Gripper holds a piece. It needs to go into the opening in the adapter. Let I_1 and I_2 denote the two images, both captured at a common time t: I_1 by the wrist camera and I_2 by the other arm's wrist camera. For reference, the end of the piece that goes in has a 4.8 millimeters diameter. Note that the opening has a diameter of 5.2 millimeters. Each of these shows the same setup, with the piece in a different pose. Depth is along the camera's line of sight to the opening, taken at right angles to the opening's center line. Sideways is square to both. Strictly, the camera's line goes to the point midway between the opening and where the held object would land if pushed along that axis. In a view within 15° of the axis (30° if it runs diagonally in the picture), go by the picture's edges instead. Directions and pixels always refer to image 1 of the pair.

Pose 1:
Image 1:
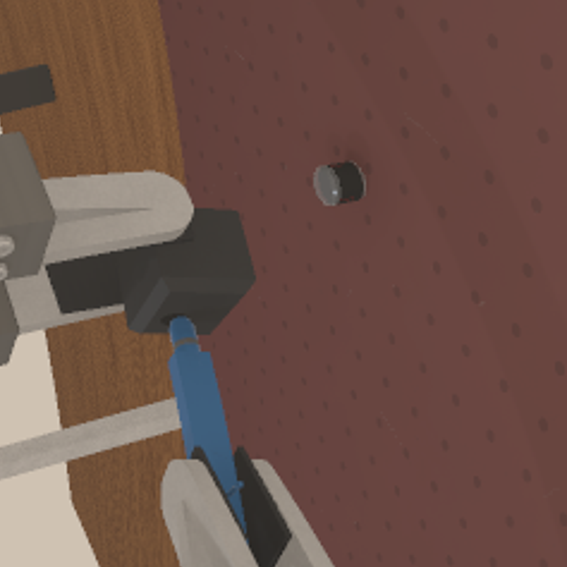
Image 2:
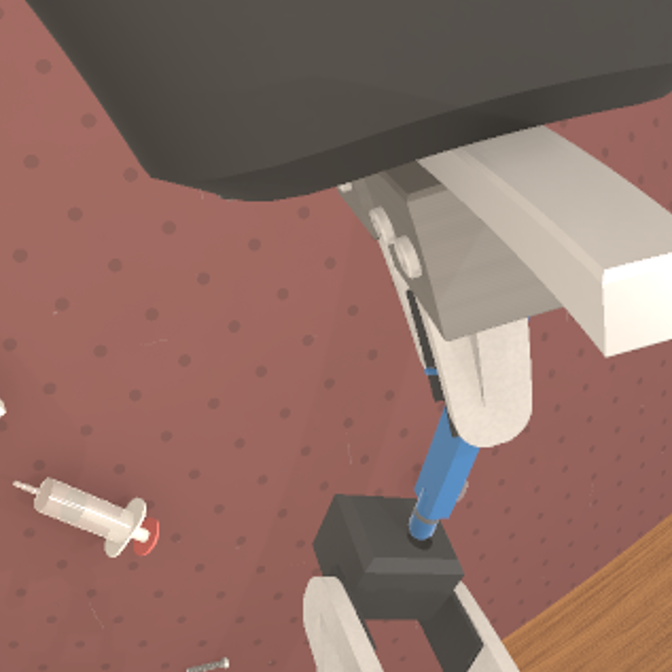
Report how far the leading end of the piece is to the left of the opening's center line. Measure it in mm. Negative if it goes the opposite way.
-1.0
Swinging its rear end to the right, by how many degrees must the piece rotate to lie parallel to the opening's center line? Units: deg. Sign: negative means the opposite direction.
-3
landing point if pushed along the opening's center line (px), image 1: [179, 319]
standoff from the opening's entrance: 0.3 mm

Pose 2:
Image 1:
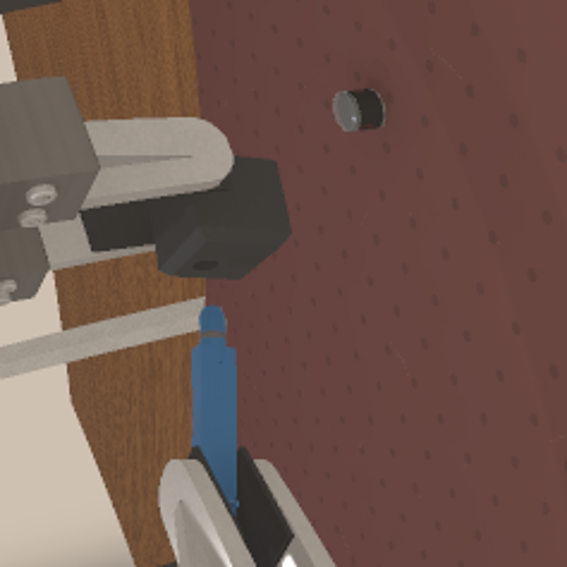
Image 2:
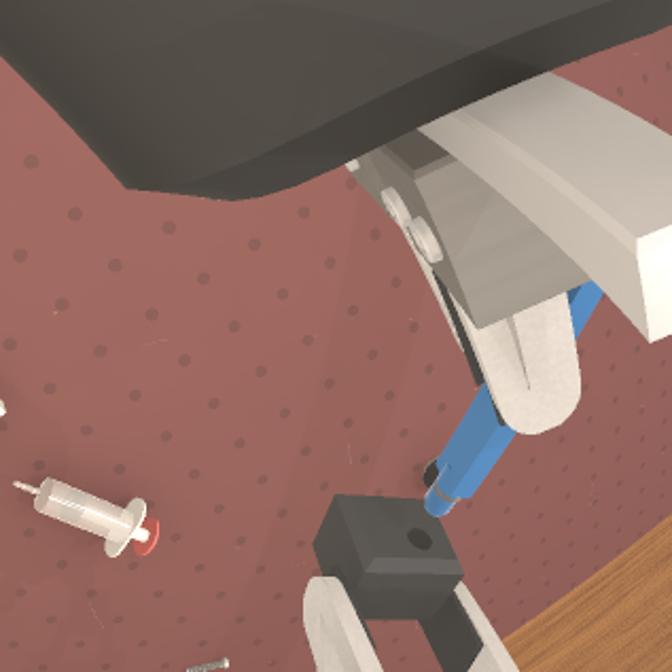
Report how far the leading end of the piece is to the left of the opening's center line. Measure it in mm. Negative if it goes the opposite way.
0.2
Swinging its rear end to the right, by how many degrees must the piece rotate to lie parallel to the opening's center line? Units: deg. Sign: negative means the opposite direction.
5
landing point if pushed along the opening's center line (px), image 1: [204, 261]
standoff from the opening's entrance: 8.9 mm
